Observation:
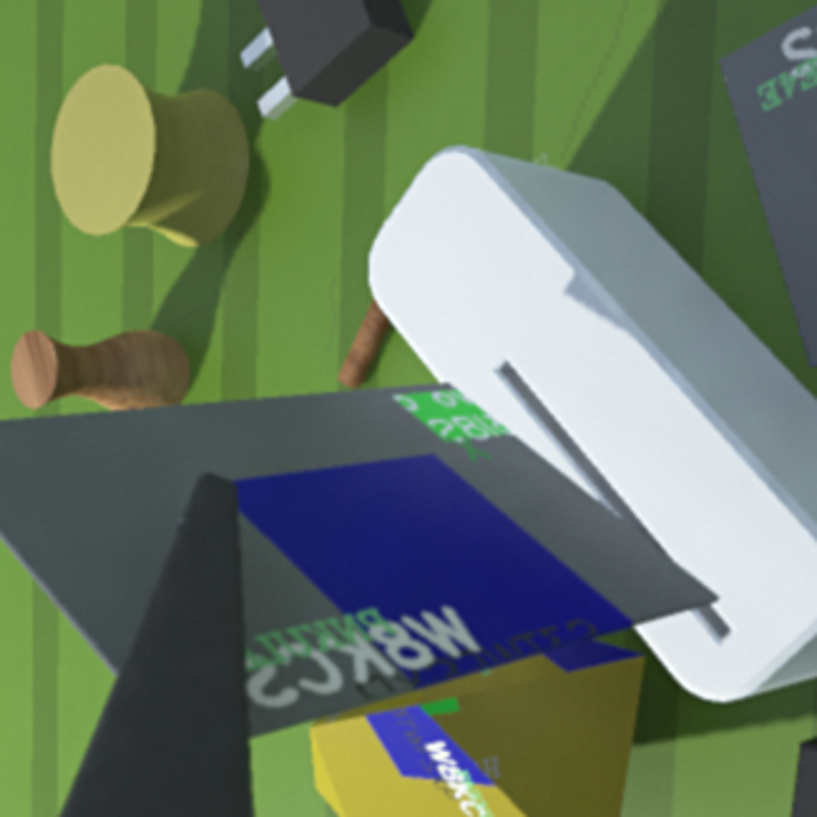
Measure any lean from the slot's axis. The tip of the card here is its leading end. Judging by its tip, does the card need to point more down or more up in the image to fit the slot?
down

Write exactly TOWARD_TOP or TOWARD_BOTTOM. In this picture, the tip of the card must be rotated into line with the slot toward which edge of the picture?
TOWARD_BOTTOM

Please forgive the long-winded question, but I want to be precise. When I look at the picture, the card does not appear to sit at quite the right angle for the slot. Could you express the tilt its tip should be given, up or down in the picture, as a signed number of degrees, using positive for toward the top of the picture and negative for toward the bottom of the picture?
-5°

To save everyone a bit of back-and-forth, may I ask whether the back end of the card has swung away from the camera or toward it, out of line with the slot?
Away

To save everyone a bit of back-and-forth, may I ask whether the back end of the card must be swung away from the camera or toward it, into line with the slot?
Toward

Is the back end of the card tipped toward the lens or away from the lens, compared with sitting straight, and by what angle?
Away from the lens, 5°

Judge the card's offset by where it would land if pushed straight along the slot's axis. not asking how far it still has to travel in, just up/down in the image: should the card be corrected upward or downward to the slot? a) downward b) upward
a

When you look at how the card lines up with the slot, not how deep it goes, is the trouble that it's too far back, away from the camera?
No

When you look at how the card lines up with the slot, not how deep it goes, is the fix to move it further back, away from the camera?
Yes

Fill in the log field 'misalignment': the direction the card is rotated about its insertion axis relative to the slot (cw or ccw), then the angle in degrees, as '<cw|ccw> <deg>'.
ccw 13

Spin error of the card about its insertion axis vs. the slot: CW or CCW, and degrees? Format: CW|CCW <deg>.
CCW 13

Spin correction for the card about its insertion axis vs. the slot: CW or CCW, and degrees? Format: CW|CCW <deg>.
CW 13
